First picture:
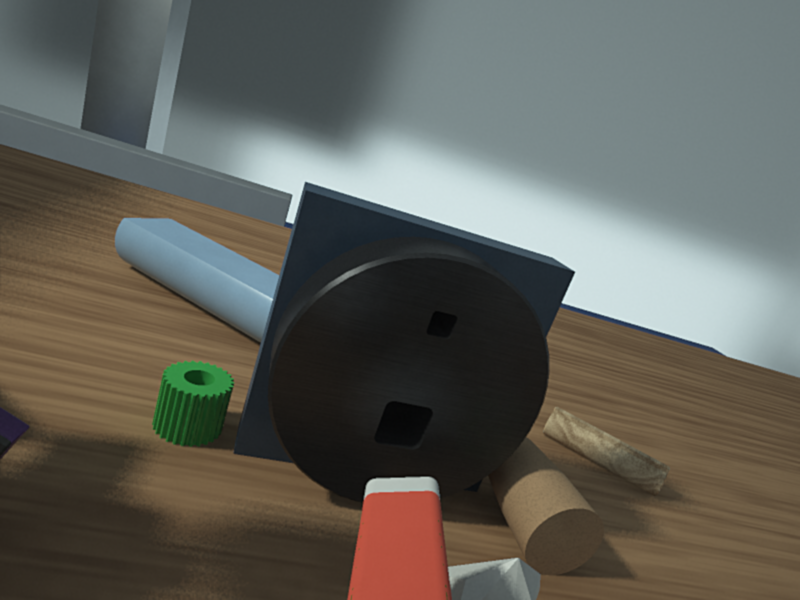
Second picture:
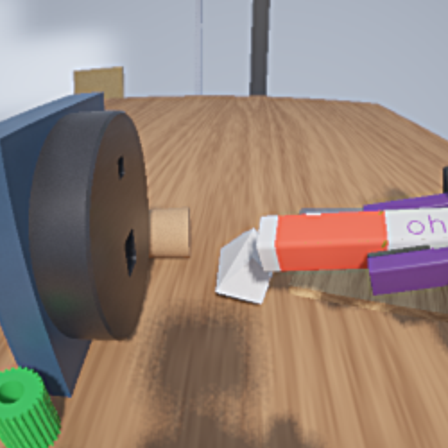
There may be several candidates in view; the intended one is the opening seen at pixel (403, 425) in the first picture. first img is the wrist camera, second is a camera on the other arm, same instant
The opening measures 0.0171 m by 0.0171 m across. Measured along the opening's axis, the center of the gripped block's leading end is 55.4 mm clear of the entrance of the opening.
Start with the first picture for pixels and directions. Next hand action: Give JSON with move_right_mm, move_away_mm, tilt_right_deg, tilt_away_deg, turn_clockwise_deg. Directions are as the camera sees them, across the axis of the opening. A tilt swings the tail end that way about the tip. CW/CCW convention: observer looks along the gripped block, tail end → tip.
{"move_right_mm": 6.6, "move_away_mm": 18.1, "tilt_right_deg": 7, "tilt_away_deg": 16, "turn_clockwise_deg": 20}
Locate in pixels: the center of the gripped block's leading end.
[403, 511]
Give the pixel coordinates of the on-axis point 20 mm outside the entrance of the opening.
[415, 463]
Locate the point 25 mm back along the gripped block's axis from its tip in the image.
[401, 585]
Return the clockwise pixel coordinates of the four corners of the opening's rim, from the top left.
[387, 399], [435, 408], [418, 450], [372, 442]
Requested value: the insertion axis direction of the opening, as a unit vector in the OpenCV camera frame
[-0.18, -0.35, 0.92]
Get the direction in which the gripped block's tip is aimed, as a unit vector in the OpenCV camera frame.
[0.01, -0.12, 0.99]
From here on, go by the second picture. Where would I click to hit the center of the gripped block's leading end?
[263, 244]
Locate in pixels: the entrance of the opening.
[130, 252]
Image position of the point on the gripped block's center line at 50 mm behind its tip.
[397, 238]
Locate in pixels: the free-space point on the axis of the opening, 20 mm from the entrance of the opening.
[176, 252]
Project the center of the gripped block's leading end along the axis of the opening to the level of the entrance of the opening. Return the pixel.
[118, 244]
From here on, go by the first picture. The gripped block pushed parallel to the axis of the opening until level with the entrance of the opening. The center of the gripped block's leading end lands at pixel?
[371, 386]
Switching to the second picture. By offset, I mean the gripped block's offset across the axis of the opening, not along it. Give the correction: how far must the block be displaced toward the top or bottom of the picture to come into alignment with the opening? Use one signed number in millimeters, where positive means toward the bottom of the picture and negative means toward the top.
+3.1 mm
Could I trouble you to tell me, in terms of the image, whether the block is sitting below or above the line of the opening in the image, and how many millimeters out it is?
Above, 3.1 mm
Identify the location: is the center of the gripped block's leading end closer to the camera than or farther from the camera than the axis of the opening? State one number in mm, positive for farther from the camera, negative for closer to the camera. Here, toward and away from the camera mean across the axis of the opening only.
-19.0
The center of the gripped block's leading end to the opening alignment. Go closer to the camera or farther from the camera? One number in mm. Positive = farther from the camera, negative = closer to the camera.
19.0
